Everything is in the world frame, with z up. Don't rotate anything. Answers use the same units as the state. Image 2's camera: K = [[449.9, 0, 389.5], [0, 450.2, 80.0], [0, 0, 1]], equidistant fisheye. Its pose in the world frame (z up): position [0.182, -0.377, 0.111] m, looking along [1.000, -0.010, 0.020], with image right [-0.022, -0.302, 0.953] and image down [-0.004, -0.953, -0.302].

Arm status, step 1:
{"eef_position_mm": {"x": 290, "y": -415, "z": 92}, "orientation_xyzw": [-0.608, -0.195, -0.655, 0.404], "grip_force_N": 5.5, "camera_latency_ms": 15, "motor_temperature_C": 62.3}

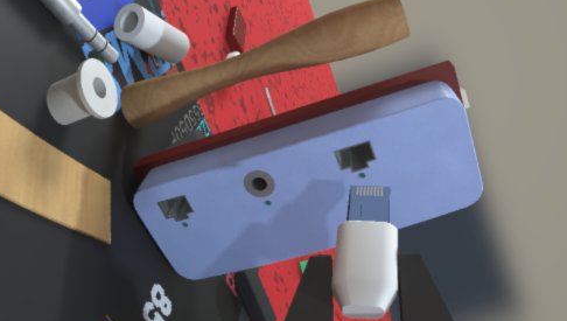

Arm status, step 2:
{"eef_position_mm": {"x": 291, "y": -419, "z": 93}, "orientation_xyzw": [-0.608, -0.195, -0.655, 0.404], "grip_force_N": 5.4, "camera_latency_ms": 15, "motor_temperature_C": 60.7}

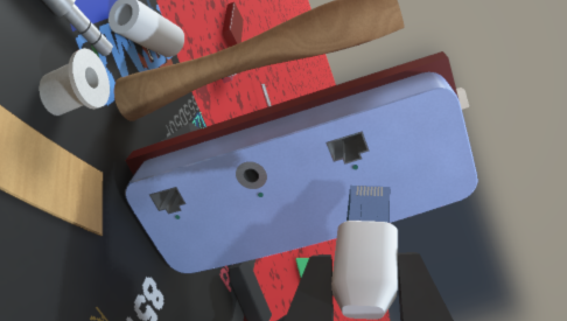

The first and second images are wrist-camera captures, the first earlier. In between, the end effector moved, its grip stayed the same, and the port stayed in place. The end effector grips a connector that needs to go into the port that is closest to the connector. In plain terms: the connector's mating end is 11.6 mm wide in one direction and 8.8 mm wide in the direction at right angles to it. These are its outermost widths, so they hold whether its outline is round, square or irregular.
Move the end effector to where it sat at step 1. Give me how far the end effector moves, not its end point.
{"x": -1, "y": 4, "z": -1}

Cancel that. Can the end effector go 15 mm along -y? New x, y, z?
{"x": 291, "y": -434, "z": 93}
